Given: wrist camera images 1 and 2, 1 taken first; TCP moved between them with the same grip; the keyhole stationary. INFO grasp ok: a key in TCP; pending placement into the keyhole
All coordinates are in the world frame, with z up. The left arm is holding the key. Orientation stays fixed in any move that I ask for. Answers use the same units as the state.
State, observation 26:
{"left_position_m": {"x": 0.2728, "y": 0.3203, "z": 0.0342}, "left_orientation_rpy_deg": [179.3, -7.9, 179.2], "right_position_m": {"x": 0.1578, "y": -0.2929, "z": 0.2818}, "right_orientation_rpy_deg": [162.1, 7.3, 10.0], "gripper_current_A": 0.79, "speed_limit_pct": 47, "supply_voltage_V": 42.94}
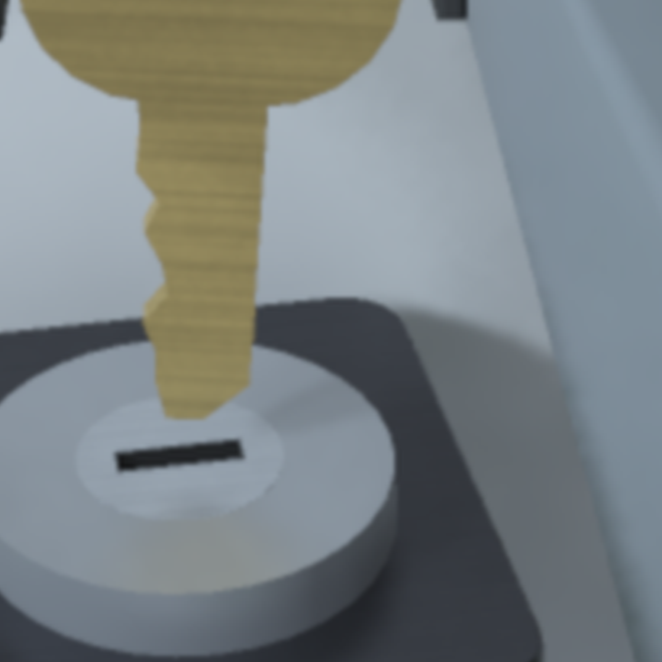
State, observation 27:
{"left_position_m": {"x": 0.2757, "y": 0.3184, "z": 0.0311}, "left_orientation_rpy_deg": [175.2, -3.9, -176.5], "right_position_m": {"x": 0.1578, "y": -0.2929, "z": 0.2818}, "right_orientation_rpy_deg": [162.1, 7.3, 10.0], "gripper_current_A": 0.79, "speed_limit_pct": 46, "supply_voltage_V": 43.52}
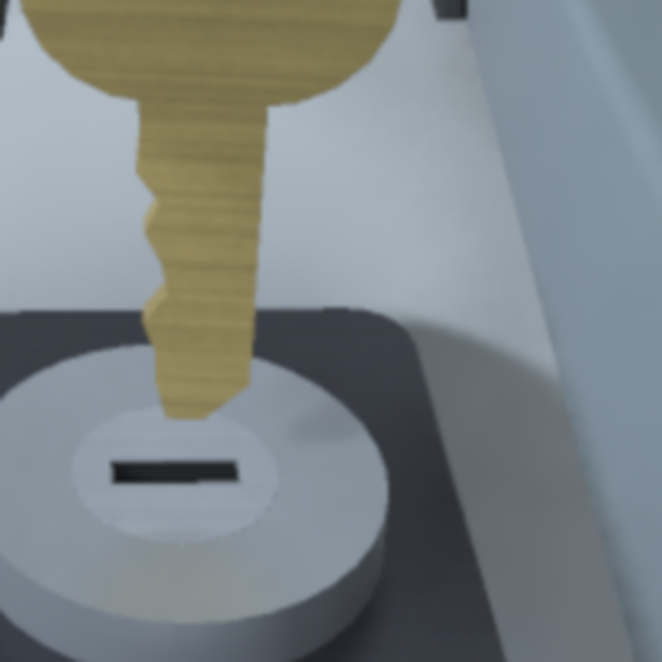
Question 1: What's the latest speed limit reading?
46%
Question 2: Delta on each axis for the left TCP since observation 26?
{"x": 0.0029, "y": -0.0019, "z": -0.0031}
